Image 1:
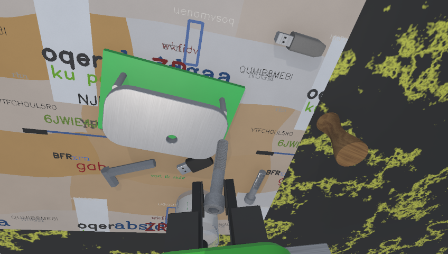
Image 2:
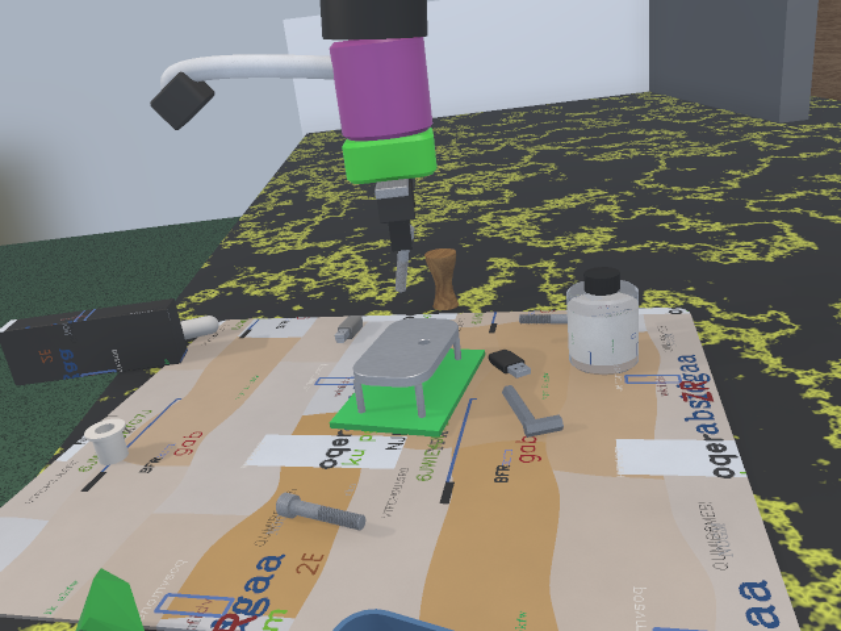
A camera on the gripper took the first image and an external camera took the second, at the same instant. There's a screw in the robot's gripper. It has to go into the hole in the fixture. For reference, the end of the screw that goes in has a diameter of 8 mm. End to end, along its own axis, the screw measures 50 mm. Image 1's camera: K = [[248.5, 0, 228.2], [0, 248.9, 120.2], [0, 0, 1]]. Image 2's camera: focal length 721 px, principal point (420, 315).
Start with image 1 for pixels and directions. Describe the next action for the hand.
Tilt the screw's rear end 10 degrees right and 12 degrees toward the camera, pivoting on its tip. Shift the screw 38.8 mm left and 17.9 mm away from the camera. Then guide it straight in.
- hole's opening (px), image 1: (171, 139)
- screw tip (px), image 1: (223, 142)
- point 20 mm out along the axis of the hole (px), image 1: (169, 156)
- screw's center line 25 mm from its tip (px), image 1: (218, 172)
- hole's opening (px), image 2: (424, 341)
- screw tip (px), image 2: (400, 289)
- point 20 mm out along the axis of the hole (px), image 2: (421, 315)
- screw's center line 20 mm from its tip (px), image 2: (402, 265)
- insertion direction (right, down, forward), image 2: [0.11, 0.92, 0.37]
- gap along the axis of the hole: 25.3 mm
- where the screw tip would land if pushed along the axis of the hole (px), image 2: (404, 321)
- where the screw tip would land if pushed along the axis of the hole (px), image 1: (220, 122)
